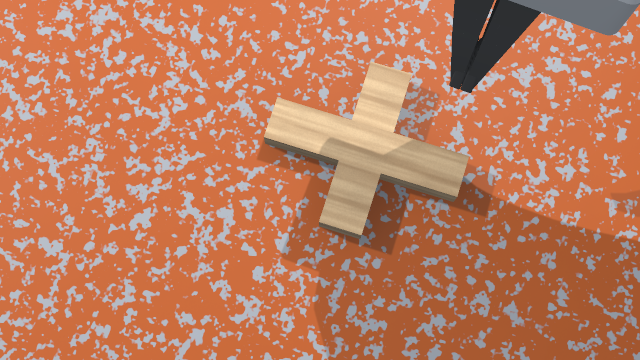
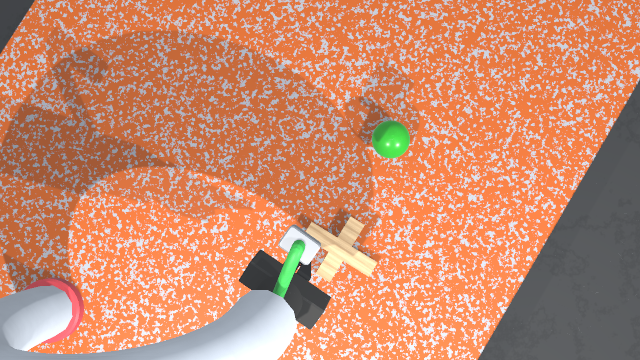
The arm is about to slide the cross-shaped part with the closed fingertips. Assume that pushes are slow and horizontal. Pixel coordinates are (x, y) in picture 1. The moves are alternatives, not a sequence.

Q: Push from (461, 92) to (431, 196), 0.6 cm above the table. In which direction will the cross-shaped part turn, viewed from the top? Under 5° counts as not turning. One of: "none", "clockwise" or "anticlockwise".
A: clockwise

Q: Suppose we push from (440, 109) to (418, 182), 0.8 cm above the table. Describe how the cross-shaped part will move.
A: It slides, and turns clockwise by about 20° (seen from above).

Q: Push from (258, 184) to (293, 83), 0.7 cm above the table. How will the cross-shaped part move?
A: It slides, and turns clockwise by about 40° (seen from above).

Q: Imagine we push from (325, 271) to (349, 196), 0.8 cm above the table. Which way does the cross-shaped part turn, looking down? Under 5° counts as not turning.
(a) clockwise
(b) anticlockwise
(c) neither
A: c

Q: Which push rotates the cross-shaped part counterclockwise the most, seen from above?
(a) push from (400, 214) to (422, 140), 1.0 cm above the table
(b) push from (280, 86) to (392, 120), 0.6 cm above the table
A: (a)

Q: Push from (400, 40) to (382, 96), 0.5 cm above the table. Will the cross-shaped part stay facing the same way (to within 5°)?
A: Yes.

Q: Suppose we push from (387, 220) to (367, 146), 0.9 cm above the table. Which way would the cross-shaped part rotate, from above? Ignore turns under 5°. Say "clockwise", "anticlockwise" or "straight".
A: straight

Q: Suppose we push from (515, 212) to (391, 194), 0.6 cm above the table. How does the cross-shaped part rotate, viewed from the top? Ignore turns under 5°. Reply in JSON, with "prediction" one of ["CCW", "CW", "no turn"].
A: {"prediction": "CW"}

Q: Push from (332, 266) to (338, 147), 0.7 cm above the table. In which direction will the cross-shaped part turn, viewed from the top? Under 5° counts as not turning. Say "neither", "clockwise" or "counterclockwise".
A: clockwise

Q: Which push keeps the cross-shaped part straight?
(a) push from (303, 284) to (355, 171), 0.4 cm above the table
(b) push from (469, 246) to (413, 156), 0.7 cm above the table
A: (a)
